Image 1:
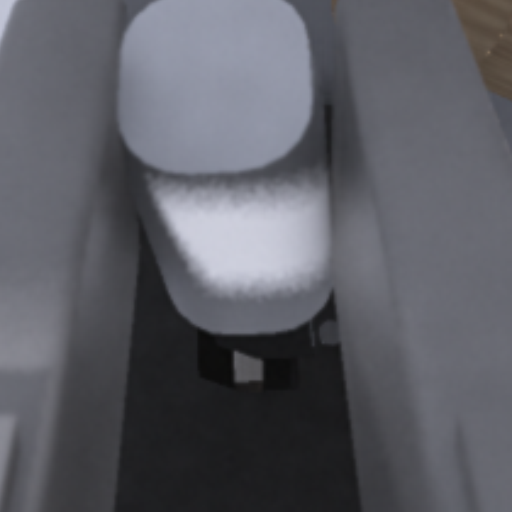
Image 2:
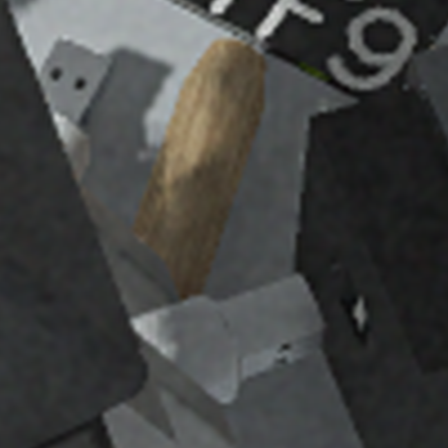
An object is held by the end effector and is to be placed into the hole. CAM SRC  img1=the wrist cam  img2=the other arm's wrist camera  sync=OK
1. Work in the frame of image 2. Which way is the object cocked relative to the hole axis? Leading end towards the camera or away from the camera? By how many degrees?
Away, 6.8°
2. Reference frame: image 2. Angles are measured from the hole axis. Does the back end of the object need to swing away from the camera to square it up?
Yes
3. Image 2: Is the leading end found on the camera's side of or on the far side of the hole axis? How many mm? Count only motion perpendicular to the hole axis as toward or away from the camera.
Far side, 0.6 mm
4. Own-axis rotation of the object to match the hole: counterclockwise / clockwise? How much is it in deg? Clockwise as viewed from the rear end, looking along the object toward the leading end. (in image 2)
Counterclockwise, 2.0°
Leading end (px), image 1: x=264, y=308
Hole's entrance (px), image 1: x=246, y=337
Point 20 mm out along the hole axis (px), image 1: x=247, y=210
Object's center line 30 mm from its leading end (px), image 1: x=222, y=117
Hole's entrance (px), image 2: x=355, y=311
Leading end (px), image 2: x=310, y=314
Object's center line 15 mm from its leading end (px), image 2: x=198, y=354
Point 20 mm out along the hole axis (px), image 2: x=198, y=358
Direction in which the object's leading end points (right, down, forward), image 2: [0.89, -0.35, 0.30]
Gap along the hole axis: 5.2 mm
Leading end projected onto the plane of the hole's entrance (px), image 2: x=351, y=302
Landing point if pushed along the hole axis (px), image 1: x=263, y=337
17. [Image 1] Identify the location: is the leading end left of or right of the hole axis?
Right
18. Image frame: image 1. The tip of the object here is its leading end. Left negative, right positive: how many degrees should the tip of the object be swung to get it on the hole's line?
-5.2°
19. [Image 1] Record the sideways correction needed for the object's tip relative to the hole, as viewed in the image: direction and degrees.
Left, 5.2°
